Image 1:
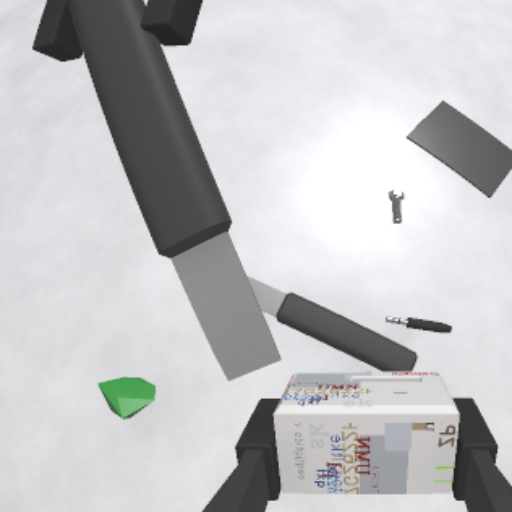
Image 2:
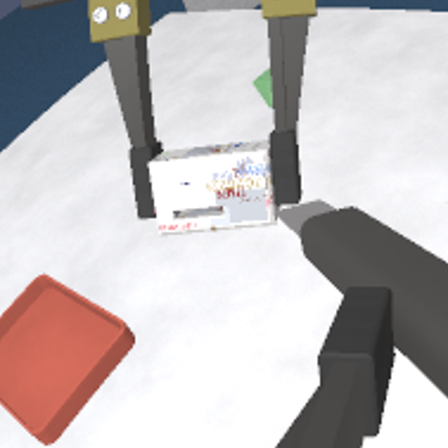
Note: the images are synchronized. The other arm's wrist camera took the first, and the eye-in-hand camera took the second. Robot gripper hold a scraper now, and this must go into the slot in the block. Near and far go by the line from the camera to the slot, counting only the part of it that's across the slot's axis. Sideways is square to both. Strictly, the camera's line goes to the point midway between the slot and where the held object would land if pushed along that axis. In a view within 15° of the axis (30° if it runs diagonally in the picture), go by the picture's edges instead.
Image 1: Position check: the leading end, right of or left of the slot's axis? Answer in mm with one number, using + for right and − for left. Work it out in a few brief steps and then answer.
Leading end at (254, 370), slot at (386, 378)
Gap along the axis ≈ 2.6 mm
Pushed straight in, it lands at (255, 380)
Its miss has a component of 131.6 px left
Scale that way ≈ 3.98 px/mm
Offset = 131.6 / 3.98 = 33.1 mm
Answer: -33.1
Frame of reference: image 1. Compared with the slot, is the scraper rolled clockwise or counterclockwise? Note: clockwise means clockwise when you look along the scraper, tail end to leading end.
counterclockwise
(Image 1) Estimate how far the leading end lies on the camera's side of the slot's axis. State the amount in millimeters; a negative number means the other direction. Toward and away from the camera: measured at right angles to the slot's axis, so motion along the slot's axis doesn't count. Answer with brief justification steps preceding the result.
Image 1: leading end at (254, 370), slot at (386, 378)
Image 2: leading end at (297, 206), slot at (198, 213)
Let g be the gap along the axis, d the offset away from image 1's camera, and s the offset to the right in image 1
s ≈ -33.1 mm
In image 1 it looks 1.9 mm out along the axis: 0.94 g + 0.33 d + 0.05 s = 1.9
In image 2 it looks 24.2 mm across the axis (right is positive): 0.76 d - 0.65 s = 24.2
Solving: g = 2.5 mm, d = 3.5 mm
Answer: -3.5
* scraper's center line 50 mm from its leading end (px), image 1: (176, 190)
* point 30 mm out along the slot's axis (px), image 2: (177, 243)
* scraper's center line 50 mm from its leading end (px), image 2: (351, 248)
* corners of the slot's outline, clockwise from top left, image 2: (173, 211), (222, 206), (223, 215), (174, 220)
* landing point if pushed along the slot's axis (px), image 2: (297, 203)
